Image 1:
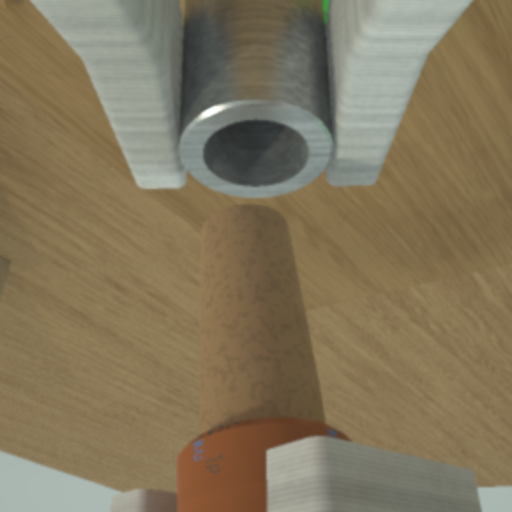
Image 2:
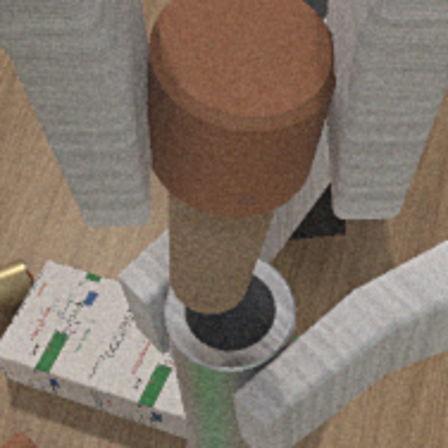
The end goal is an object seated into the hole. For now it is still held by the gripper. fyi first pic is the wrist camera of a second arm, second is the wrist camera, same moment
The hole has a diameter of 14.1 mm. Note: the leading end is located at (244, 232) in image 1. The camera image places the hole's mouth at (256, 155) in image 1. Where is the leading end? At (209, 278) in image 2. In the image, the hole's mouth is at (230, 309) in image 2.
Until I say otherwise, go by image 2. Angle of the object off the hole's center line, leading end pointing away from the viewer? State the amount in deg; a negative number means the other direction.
-0.6
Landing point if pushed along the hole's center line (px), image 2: (212, 311)
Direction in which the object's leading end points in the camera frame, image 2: [-0.13, 0.38, 0.92]
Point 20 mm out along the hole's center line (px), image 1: (257, 290)
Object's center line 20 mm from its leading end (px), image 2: (221, 198)
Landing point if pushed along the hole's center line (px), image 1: (244, 166)
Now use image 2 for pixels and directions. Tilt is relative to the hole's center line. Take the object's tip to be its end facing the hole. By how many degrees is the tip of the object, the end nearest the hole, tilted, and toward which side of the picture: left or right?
7.5° to the left
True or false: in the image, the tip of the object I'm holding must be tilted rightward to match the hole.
True
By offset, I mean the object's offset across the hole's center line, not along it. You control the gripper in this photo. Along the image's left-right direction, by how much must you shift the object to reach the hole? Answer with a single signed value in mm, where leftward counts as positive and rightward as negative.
-3 mm
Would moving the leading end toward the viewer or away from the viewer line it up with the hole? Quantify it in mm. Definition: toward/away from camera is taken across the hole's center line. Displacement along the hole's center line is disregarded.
0 mm
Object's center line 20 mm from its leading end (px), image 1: (257, 370)
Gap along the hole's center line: 10 mm
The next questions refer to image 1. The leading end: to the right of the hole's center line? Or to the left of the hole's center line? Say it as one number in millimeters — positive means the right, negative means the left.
-2
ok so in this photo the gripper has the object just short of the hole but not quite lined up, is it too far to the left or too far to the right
too far to the left
